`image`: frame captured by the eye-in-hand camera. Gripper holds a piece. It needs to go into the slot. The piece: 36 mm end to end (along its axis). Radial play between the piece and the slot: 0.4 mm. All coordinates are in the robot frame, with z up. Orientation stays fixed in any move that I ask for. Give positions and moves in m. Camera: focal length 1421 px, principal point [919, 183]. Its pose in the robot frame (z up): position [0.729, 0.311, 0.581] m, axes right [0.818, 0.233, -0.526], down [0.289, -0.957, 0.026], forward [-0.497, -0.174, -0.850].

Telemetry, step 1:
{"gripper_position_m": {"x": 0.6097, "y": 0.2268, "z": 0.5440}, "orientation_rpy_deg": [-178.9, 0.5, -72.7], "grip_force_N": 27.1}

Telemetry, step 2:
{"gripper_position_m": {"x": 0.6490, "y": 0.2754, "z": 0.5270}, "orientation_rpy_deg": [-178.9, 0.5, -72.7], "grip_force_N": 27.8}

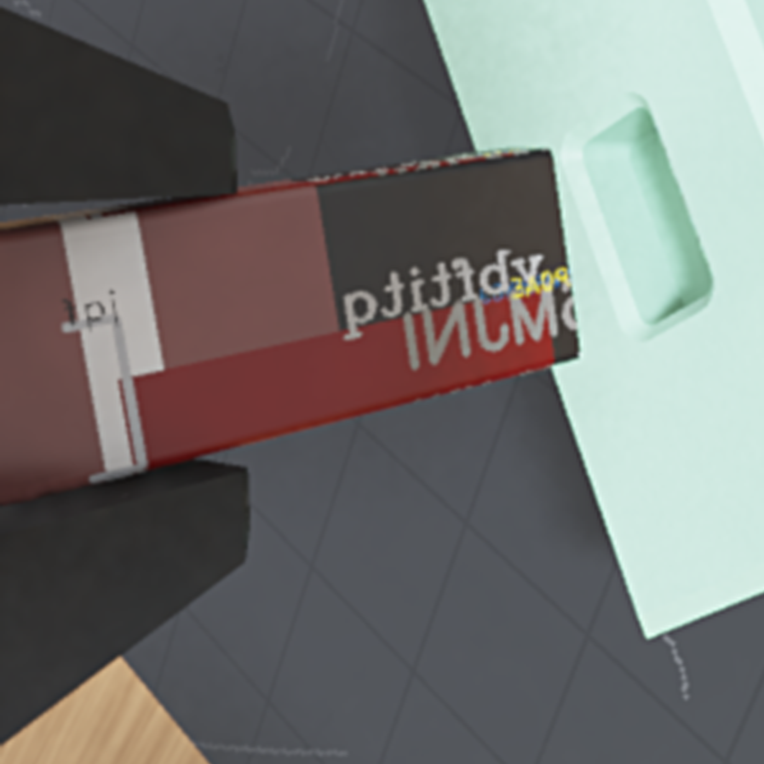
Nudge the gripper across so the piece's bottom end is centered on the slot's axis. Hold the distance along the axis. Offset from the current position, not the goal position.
{"x": -0.0014, "y": 0.0018, "z": 0.0000}

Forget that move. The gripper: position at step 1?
{"x": 0.6097, "y": 0.2268, "z": 0.5440}
